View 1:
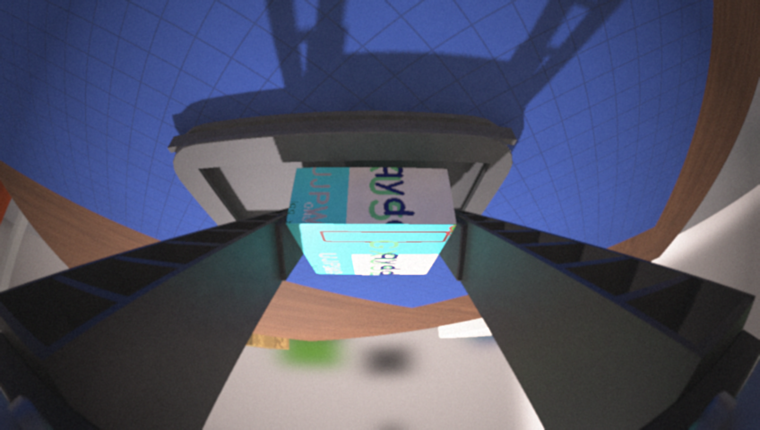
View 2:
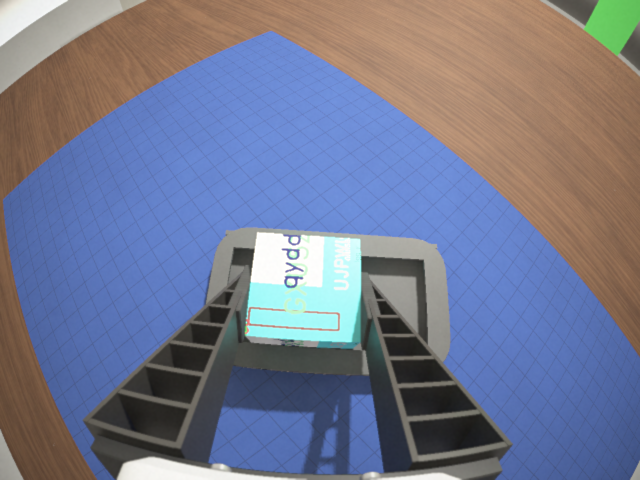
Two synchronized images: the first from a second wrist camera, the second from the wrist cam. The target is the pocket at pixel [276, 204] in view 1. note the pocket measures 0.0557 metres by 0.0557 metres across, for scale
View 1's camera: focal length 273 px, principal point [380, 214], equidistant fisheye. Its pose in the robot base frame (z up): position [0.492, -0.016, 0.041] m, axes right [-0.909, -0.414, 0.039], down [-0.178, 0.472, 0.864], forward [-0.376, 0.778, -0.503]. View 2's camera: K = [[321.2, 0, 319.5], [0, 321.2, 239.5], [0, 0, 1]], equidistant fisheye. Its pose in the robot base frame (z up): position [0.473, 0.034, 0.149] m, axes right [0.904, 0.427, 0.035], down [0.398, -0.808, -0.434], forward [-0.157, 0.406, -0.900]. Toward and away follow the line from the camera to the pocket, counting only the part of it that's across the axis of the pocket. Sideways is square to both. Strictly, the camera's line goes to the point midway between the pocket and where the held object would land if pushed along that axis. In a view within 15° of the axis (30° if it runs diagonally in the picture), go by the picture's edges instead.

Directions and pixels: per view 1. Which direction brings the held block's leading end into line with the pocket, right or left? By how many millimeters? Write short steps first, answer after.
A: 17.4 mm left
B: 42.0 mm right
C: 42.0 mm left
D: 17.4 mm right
Leading end at [371, 206], pocket at [276, 204]
Gap along the axis ≈ 2.6 mm
Pushed straight in, it lands at [371, 201]
Its miss has a component of 94.9 px right
Scale that way ≈ 2.26 px/mm
Offset = 94.9 / 2.26 = 42.0 mm
So: C
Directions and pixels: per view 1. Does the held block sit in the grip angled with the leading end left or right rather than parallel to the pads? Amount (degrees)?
0°
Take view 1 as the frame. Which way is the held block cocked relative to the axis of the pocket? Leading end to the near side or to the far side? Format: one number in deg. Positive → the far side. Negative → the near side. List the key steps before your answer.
If it were straight, the held block would be seen about 58° from end-on
It's seen about 59° from end-on
Its tail end leans 59 - 58 = 1° to the far side, so its leading end points to the near side
So: -1
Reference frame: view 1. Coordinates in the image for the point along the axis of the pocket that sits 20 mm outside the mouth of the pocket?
[270, 244]
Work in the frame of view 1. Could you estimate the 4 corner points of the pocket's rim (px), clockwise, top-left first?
[197, 168], [330, 161], [342, 231], [244, 231]
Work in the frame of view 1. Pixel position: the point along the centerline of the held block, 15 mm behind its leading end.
[371, 238]
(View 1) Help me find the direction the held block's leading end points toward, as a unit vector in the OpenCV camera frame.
[-0.01, -0.88, 0.48]
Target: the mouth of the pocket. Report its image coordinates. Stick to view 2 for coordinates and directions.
[380, 302]
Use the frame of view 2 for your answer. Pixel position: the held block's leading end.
[304, 298]
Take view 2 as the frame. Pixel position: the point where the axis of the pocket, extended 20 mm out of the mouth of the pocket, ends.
[389, 292]
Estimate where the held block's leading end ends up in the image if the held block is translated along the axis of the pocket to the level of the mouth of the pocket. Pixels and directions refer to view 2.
[304, 299]
